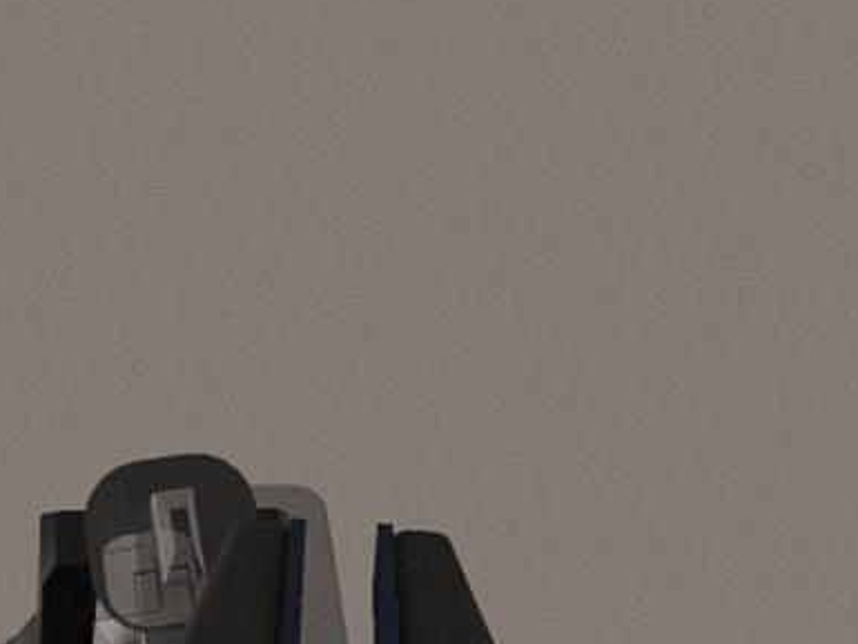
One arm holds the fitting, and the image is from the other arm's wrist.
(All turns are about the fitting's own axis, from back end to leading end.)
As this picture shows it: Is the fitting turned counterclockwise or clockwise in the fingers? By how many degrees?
counterclockwise, 7.2°
